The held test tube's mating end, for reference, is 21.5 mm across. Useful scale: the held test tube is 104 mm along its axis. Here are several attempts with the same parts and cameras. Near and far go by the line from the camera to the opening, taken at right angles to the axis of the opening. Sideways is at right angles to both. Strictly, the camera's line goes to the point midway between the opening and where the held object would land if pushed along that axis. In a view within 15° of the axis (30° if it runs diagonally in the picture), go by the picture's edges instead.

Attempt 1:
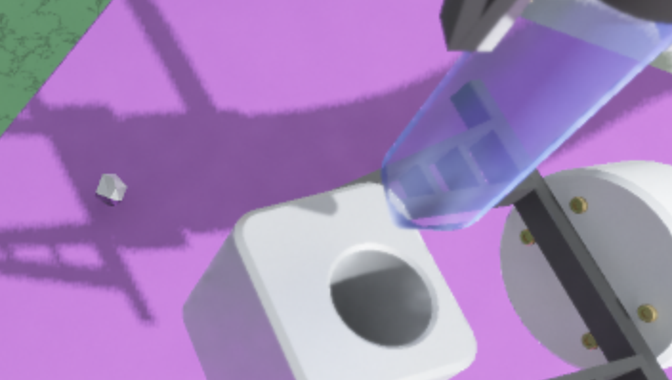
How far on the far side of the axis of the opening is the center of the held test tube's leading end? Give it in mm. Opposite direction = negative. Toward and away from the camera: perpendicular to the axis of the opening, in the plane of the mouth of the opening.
8.2

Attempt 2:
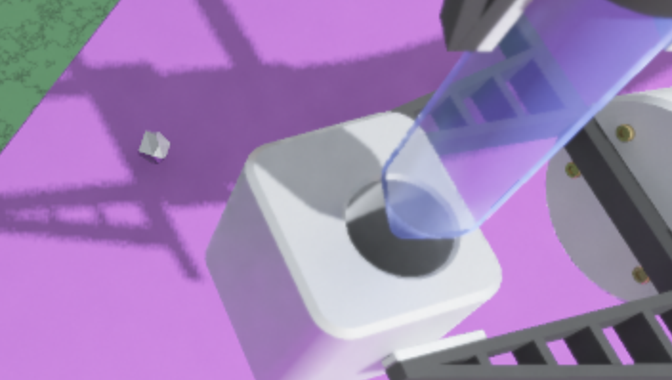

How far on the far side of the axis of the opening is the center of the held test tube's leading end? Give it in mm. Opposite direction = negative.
-0.3

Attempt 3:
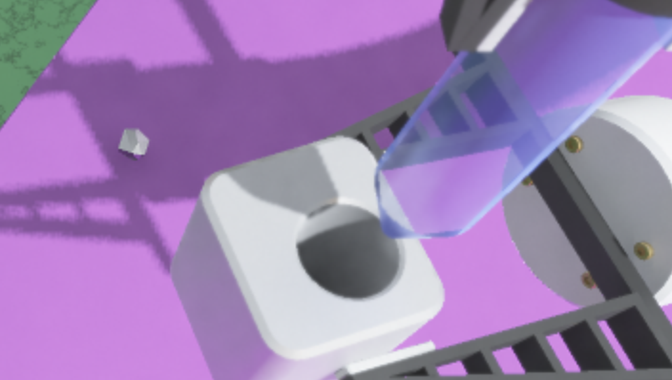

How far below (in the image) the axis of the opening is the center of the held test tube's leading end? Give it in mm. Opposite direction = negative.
0.0

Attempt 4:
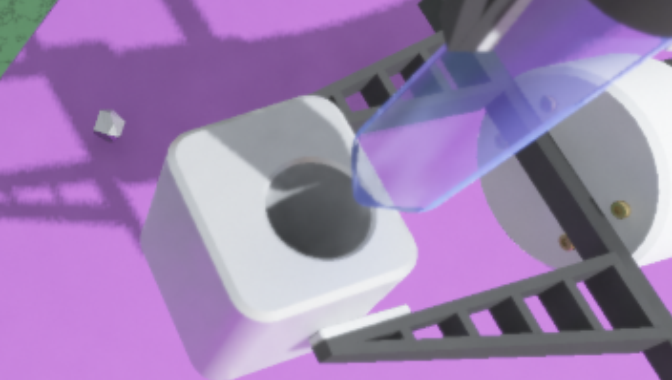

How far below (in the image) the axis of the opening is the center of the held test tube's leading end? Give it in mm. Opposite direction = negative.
-2.0

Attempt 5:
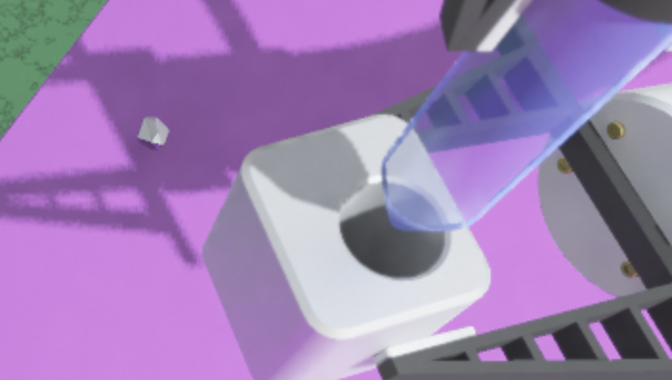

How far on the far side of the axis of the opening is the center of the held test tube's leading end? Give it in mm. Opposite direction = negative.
0.0
